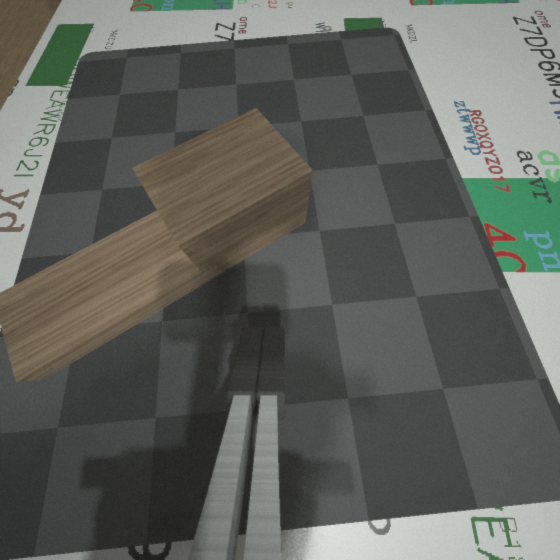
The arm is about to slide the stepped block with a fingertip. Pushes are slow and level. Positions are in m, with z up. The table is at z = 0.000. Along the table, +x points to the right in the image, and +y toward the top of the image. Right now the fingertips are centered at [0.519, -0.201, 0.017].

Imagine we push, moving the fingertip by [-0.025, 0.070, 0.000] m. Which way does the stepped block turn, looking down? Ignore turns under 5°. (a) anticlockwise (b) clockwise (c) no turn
a

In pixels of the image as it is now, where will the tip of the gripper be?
[222, 215]

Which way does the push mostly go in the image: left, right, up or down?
up

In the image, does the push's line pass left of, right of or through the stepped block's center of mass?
Right of it
